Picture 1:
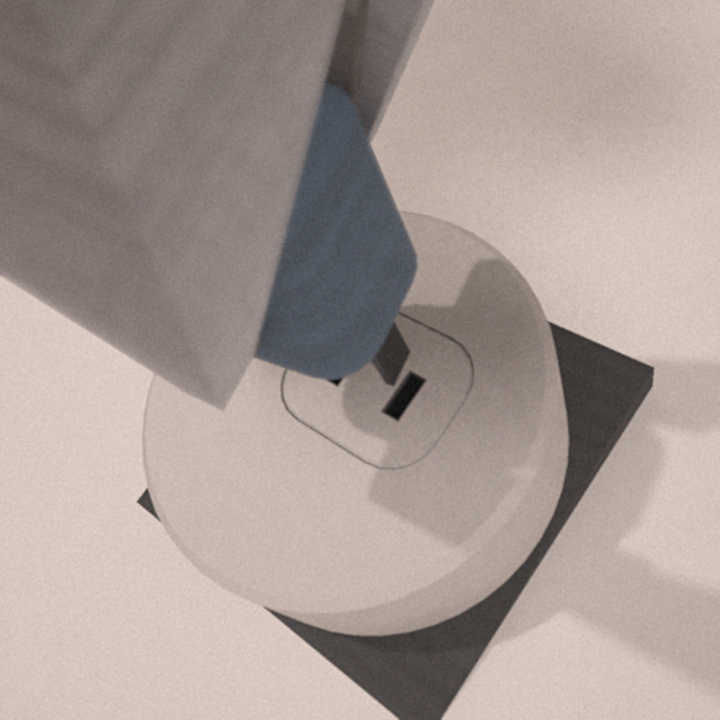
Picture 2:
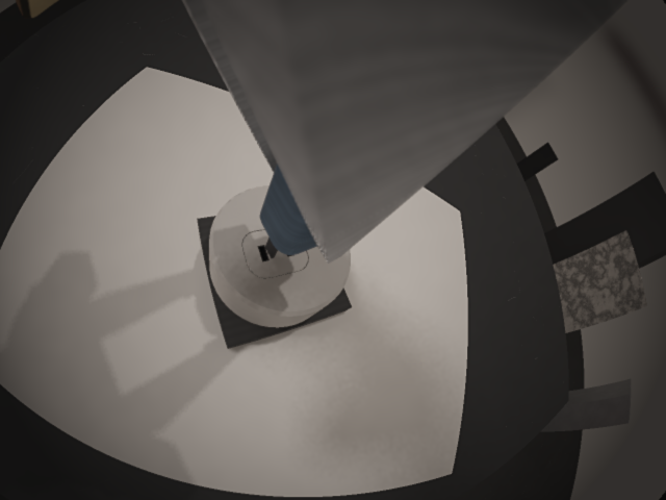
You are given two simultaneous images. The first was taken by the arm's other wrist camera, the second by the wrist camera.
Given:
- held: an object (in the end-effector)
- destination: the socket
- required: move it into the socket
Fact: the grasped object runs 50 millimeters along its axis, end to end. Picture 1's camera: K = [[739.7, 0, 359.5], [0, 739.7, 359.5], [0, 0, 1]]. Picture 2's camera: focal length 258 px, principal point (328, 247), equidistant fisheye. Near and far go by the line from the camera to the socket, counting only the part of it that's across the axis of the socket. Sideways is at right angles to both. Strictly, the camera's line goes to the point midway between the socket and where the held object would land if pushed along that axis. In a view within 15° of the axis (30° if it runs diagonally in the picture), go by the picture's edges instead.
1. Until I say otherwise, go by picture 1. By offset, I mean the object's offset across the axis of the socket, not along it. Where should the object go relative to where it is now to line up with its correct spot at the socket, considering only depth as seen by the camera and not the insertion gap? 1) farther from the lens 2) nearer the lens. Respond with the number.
2
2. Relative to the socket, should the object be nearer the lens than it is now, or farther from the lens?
Nearer
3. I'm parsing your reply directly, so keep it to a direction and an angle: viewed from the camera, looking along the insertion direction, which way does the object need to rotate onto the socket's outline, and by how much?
clockwise 10°
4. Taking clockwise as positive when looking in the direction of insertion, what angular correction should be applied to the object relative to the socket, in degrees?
10°
